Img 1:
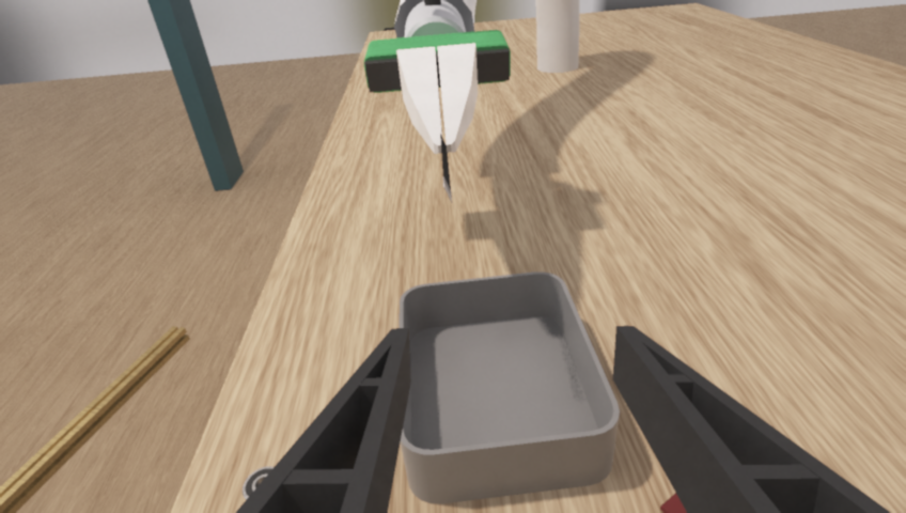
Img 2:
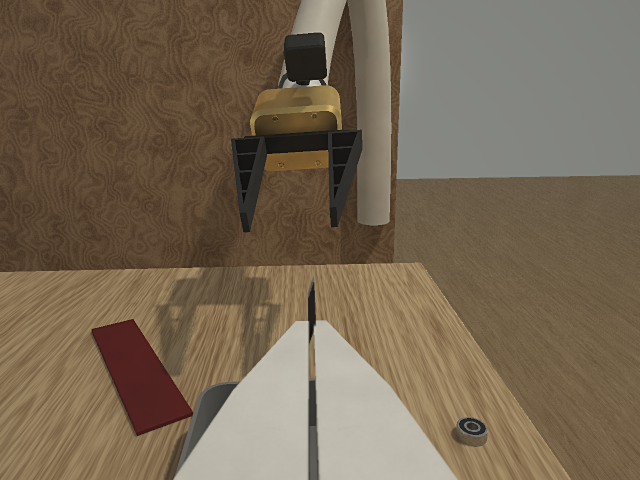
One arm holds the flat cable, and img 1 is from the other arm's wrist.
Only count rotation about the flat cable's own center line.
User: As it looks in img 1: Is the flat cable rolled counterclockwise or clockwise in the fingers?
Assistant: counterclockwise
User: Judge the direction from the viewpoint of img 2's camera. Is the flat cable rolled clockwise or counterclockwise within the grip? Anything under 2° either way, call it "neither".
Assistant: clockwise
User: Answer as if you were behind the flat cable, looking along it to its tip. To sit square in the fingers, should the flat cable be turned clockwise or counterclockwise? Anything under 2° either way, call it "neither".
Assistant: counterclockwise
